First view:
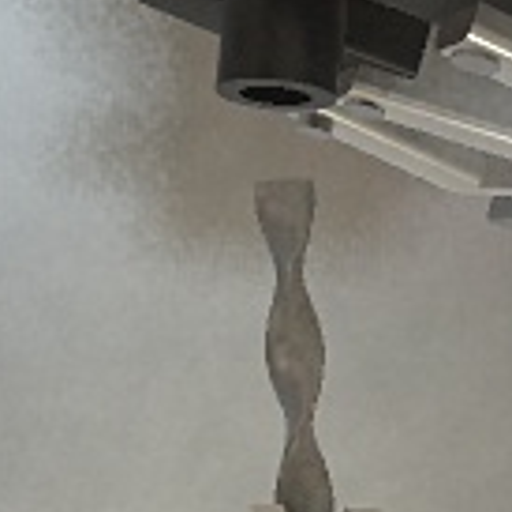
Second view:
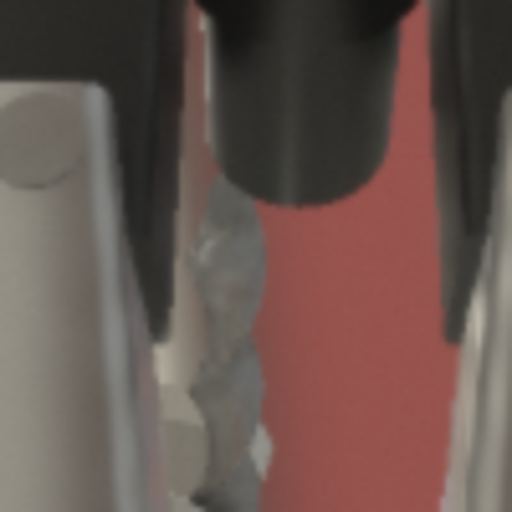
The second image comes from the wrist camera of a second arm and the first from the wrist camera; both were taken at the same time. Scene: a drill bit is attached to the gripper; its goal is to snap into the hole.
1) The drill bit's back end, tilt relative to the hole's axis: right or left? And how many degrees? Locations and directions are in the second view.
left, 1°
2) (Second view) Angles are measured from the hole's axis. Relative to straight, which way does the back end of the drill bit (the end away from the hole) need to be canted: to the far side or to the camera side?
Far side
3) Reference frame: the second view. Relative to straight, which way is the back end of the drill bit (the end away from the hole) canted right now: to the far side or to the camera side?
Camera side
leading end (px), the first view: (283, 180)
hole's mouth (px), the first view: (275, 95)
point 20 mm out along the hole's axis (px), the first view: (253, 311)
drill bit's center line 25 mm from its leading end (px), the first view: (301, 452)
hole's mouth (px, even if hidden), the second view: (299, 128)
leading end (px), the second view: (225, 198)
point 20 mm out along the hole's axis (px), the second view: (293, 285)
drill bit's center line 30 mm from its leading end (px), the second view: (224, 463)
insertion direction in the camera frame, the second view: [0.02, -0.70, -0.72]
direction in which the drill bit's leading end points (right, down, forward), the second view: [0.03, -0.82, -0.58]
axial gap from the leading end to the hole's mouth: 8.3 mm
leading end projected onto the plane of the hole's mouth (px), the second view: (224, 127)
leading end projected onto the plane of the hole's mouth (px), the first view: (293, 85)
